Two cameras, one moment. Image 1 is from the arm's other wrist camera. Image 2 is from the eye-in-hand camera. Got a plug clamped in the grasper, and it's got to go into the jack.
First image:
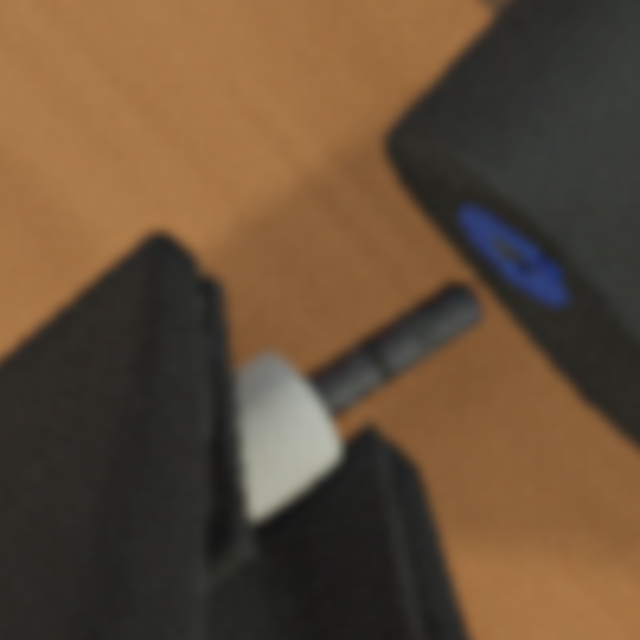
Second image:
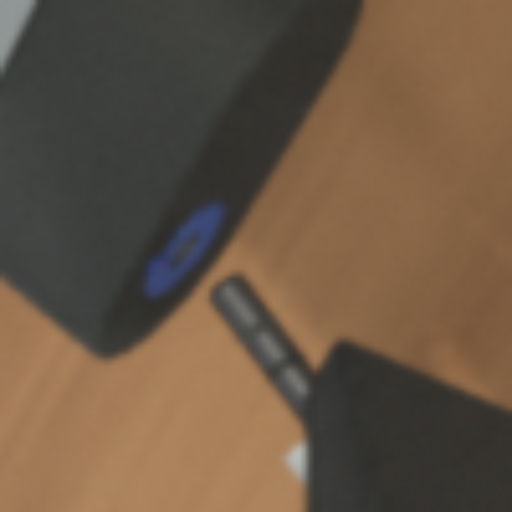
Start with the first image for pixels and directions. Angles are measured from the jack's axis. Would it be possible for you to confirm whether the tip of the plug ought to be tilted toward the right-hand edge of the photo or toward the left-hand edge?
It ought to be tilted toward the left-hand edge.

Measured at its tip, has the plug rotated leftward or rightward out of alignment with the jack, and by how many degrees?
Rightward, 13°

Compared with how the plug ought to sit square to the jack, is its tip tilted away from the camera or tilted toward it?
Away from the camera

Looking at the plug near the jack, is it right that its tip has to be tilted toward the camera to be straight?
Yes
